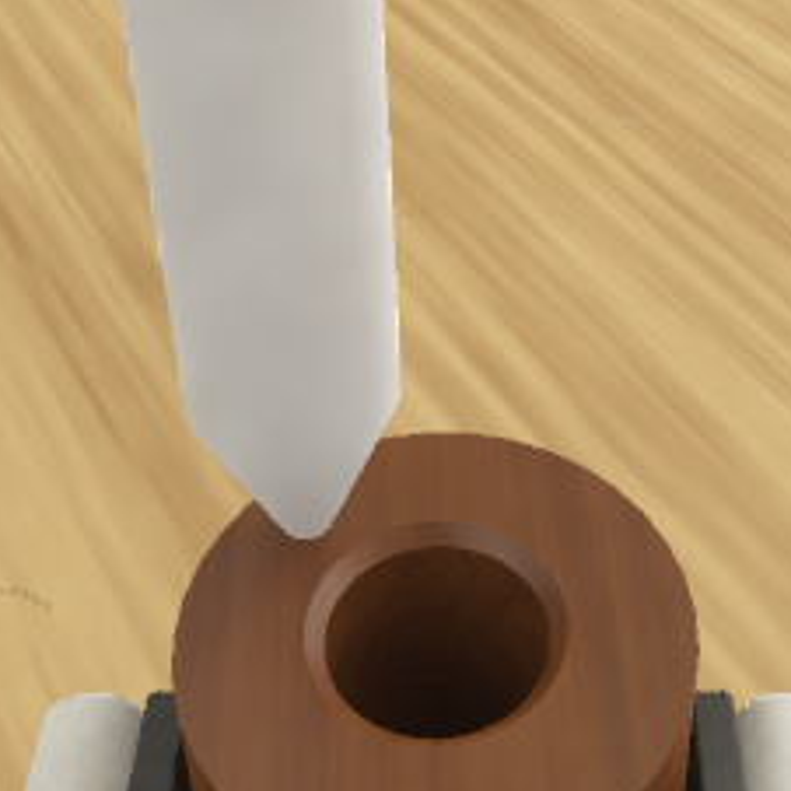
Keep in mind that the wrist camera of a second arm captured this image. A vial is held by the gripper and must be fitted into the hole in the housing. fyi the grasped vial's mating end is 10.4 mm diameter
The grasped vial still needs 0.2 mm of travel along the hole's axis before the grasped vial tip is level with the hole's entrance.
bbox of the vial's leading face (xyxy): [281, 499, 332, 539]
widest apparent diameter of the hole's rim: 228 px
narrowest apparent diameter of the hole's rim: 191 px
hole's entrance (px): x=436, y=625
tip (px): x=307, y=519
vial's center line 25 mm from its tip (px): x=265, y=120
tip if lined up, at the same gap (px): x=436, y=623
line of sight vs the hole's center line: 37.2°
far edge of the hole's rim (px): x=426, y=535
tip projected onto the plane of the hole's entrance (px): x=307, y=521
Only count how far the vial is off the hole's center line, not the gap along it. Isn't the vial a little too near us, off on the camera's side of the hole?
No
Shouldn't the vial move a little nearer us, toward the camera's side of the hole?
Yes
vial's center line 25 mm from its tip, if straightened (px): x=265, y=120
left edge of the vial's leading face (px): x=281, y=521
